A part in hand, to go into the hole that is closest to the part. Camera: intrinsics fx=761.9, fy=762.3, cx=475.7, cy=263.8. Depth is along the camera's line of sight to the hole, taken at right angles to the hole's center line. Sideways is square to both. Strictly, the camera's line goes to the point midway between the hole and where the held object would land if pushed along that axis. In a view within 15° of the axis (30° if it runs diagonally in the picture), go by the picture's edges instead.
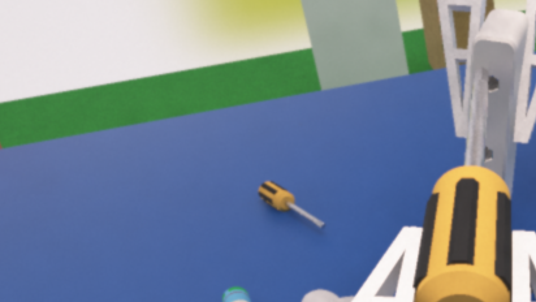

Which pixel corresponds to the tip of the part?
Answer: (481, 73)

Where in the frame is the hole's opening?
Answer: (490, 83)

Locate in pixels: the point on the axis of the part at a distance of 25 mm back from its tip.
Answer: (478, 108)

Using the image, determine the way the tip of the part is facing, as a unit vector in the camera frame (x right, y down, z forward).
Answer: [0.04, -0.59, 0.81]

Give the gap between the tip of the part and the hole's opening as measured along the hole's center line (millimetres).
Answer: 0.5

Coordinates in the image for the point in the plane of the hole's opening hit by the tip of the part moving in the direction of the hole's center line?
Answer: (482, 73)

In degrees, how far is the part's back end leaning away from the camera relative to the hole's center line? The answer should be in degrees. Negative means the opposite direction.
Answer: -4

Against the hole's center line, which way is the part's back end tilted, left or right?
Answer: right

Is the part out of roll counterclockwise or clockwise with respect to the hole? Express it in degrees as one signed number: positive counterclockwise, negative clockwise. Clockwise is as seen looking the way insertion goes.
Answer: -1

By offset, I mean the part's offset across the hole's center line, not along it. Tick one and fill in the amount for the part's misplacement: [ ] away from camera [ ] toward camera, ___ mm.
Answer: Toward camera, 1.8 mm

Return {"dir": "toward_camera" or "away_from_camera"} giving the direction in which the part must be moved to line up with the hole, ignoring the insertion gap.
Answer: {"dir": "away_from_camera"}
